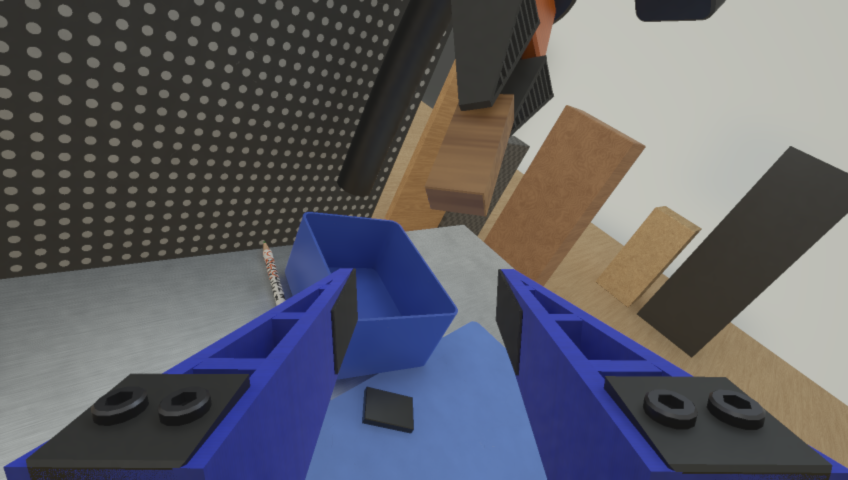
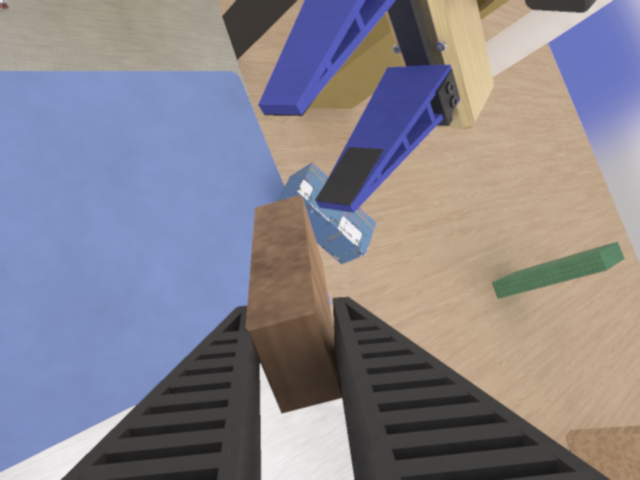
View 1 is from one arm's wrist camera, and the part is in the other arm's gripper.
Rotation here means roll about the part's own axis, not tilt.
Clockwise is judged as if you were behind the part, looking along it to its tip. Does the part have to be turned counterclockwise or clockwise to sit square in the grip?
clockwise
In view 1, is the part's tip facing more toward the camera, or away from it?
toward
